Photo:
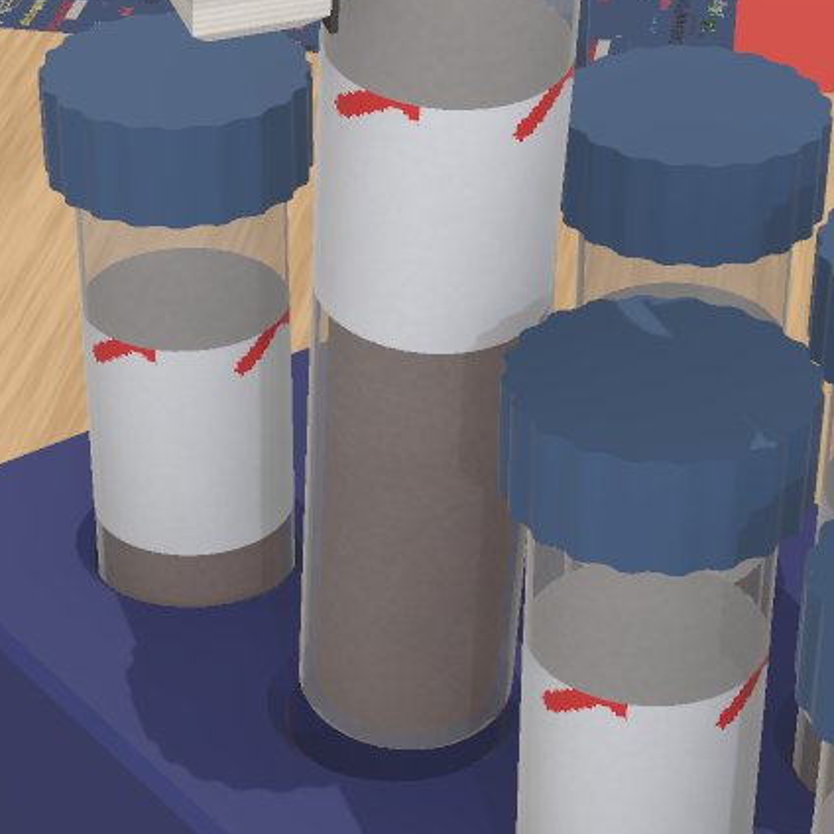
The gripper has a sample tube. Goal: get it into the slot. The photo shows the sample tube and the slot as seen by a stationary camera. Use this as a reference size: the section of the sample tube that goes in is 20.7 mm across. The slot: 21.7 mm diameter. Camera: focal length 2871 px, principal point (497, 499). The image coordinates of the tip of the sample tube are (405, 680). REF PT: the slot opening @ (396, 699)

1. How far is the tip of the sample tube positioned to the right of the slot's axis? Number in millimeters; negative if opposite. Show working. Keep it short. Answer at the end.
Tip at (405, 680), slot at (396, 699)
Gap along the axis ≈ 2.3 mm
Pushed straight in, it lands at (405, 699)
Its miss has a component of 9.3 px to the right
Scale that way ≈ 10.25 px/mm
Offset = 9.3 / 10.25 = 0.9 mm
=> 0.9
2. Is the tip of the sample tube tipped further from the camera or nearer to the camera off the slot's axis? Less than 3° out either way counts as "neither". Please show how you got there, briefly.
Tip at (405, 680)
50 mm back along its center line: (433, 263)
If it were straight, that would be at (407, 226)
The difference has a component of 32.4 px nearer to the camera
At about 5.59 px/mm, that's 32.4 / 5.59 = 5.8 mm
Its upper end leans asin(5.8 / 50) = 7° that way, so its tip points further from the camera
=> further
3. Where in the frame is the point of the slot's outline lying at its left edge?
(285, 698)
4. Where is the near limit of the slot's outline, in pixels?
(395, 769)
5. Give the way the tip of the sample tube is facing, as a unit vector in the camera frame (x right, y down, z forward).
[-0.07, 0.76, 0.65]
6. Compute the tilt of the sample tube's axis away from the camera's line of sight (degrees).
46°
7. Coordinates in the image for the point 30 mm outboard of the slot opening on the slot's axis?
(396, 440)
